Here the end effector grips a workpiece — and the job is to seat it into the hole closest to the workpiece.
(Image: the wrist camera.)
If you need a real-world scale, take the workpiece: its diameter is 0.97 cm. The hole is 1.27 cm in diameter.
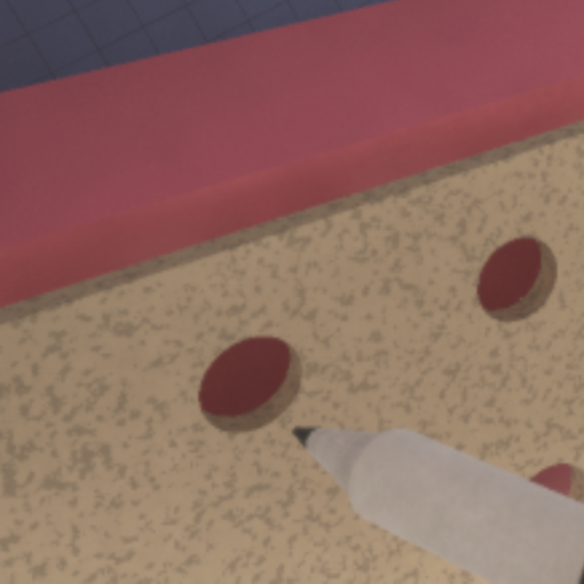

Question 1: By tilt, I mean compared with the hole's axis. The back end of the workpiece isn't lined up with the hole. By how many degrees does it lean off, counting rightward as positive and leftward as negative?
+15°
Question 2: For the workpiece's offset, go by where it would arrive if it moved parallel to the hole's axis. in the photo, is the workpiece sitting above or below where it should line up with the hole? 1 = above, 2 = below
1
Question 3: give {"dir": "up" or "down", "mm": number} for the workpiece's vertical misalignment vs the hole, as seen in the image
{"dir": "up", "mm": 1}
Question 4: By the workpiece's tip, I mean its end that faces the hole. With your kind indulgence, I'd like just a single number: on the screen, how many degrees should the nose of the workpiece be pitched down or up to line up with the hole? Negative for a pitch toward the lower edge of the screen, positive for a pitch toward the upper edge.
+3°
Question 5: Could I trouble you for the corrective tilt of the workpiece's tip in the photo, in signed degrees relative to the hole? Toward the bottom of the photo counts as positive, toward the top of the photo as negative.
-3°
